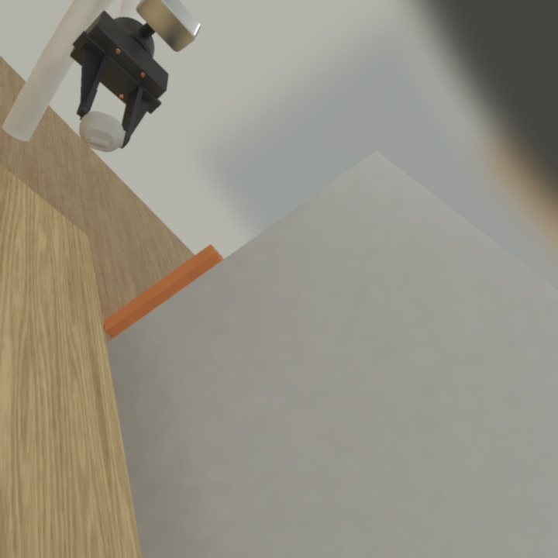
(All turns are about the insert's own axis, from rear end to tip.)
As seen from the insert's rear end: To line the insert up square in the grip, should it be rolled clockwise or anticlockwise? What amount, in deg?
anticlockwise, 25.2 deg

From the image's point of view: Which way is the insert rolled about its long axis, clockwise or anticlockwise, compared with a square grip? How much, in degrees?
anticlockwise, 25.2 deg
